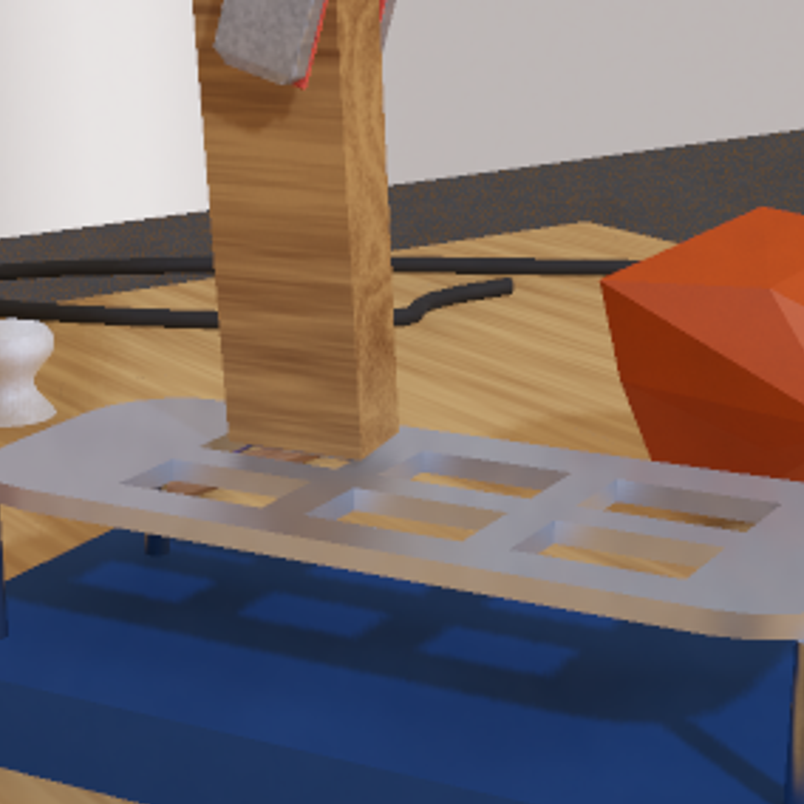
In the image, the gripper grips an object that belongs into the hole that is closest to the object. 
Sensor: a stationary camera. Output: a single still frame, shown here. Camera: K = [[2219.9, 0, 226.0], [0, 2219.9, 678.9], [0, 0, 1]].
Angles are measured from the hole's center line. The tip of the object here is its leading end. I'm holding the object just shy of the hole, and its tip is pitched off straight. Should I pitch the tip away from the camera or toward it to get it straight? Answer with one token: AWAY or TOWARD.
TOWARD

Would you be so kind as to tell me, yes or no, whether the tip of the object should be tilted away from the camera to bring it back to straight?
No

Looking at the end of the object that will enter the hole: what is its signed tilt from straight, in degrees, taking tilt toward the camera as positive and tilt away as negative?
-5°

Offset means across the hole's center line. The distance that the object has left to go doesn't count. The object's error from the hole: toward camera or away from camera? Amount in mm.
Toward camera, 3 mm.

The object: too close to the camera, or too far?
Too close

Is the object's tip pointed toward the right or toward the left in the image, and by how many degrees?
Toward the right, 3°

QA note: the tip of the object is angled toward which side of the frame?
Right

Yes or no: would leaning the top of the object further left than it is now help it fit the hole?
no

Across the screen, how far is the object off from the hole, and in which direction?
4 mm to the right

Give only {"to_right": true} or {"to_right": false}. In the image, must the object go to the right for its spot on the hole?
{"to_right": false}
